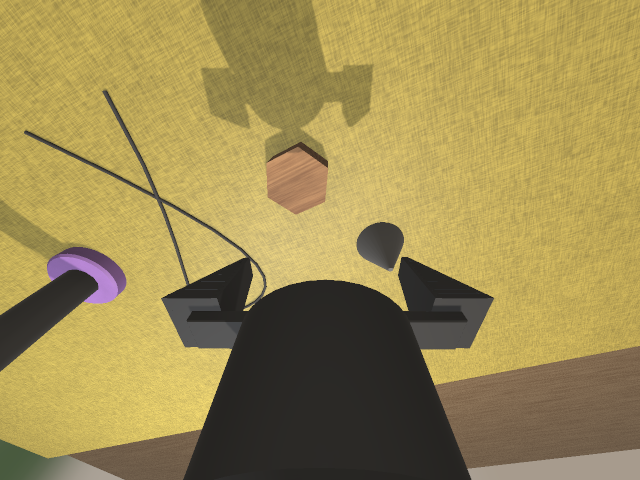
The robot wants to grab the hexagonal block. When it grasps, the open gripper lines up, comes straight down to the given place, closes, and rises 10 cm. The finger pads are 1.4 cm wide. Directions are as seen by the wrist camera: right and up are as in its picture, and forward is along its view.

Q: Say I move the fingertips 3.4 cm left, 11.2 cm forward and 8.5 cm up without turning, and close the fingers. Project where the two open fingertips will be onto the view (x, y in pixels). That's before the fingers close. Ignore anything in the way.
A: [249, 178] and [333, 177]

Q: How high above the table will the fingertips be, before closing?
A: 1.2 cm

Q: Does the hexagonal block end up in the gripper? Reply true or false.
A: true
